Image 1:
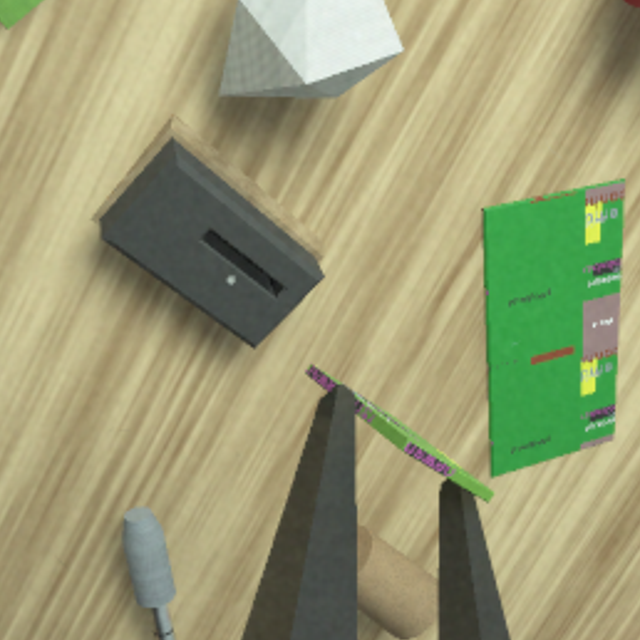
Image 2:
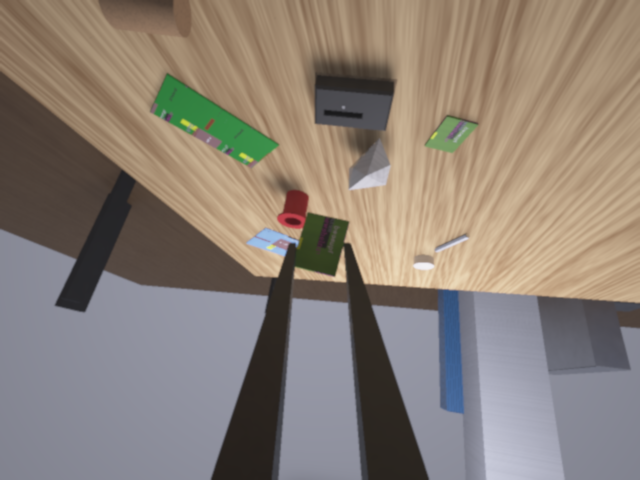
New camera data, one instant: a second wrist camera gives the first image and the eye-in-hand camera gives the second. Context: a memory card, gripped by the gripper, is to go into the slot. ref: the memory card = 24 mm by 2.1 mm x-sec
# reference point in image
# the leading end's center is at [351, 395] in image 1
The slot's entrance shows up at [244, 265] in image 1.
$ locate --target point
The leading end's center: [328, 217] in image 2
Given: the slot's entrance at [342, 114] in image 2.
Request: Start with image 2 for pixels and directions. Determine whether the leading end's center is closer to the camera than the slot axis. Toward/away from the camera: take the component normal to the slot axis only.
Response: No
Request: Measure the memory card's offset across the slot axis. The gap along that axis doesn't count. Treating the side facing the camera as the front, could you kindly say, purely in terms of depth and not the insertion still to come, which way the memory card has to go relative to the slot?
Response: Toward the front
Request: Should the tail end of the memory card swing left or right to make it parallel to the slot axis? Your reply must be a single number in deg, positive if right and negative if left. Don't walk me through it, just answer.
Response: 7
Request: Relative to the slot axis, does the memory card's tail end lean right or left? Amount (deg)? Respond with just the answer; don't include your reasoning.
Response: 7° left
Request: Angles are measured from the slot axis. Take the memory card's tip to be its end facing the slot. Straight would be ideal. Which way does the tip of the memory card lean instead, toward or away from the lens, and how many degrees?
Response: Toward the lens, 16°
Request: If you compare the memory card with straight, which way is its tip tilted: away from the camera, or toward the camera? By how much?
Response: Toward the camera, 16 degrees
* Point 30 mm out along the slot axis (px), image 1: [263, 321]
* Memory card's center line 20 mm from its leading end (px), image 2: [319, 250]
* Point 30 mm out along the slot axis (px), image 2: [338, 142]
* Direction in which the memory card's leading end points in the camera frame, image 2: [0.26, -0.92, 0.30]
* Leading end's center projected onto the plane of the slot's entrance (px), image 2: [341, 131]
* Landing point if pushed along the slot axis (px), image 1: [278, 228]
